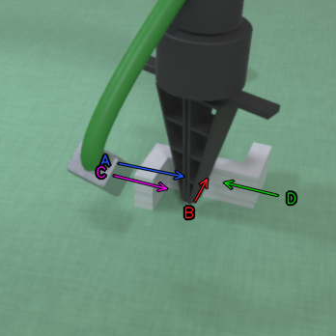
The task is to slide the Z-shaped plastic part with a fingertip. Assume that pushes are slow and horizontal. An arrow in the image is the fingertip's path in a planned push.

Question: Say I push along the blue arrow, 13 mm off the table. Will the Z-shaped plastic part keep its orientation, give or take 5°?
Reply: Yes
